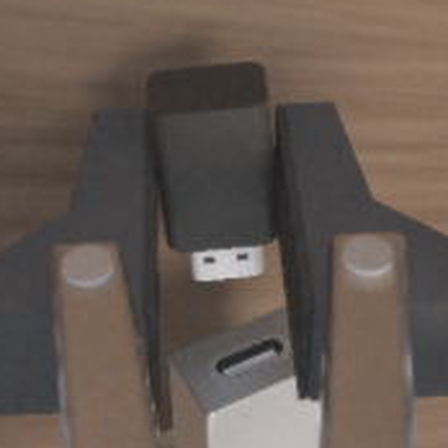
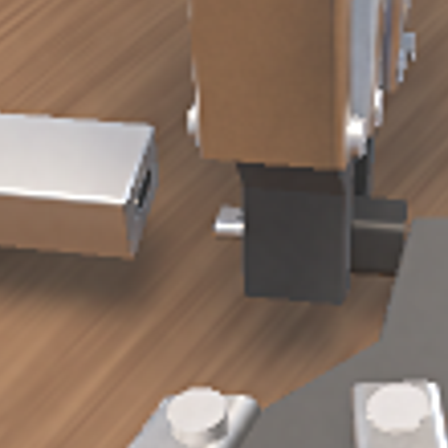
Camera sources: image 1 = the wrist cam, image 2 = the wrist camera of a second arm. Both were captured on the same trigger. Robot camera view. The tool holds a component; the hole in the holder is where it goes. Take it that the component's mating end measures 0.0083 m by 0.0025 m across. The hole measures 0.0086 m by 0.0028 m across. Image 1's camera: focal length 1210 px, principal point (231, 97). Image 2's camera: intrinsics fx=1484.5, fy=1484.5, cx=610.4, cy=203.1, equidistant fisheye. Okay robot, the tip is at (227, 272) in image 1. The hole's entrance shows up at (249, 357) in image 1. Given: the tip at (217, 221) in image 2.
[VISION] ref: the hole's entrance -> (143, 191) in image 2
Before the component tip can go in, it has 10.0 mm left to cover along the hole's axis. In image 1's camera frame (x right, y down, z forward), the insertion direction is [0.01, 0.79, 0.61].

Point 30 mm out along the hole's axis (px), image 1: (249, 159)
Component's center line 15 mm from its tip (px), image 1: (216, 170)
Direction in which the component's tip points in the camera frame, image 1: [0.08, 0.80, 0.59]
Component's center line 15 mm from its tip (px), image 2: (326, 231)
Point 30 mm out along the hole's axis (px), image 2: (361, 210)
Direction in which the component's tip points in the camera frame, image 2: [-0.99, -0.09, -0.14]
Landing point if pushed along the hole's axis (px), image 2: (147, 215)
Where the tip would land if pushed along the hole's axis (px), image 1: (228, 331)

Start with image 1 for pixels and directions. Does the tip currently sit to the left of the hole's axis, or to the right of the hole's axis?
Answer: Left

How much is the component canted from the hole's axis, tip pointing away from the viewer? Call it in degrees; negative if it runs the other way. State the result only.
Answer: -1

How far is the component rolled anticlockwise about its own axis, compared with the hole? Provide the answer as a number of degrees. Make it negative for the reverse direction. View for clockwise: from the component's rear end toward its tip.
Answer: -25

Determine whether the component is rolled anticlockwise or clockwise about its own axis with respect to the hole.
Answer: Clockwise

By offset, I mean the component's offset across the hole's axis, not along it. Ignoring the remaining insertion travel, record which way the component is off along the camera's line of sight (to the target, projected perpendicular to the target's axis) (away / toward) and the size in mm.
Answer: Away, 3.9 mm

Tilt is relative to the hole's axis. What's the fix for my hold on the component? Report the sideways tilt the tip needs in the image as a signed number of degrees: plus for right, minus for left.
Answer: -4°

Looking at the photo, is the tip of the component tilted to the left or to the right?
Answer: To the right.

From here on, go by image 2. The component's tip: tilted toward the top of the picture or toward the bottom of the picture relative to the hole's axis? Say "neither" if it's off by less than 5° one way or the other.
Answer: neither

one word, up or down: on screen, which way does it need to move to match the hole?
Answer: up

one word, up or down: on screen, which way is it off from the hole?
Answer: down
